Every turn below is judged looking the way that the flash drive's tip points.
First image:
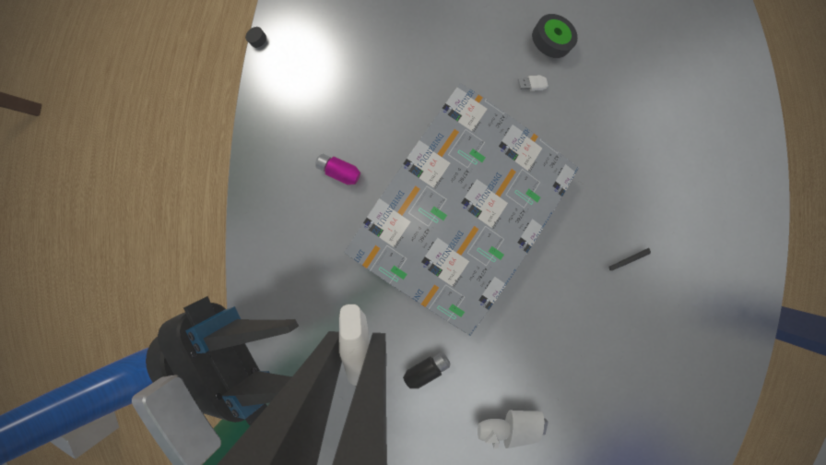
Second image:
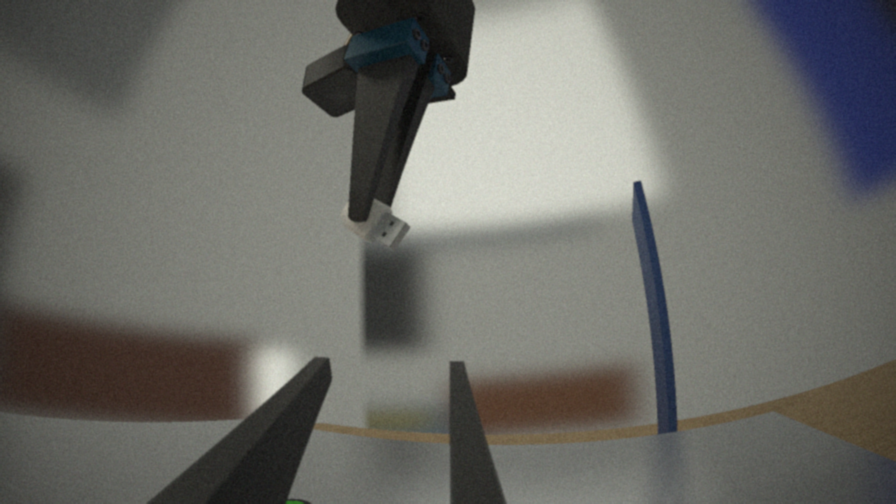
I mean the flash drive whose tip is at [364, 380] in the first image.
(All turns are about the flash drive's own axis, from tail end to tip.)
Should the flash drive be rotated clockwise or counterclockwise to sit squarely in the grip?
clockwise
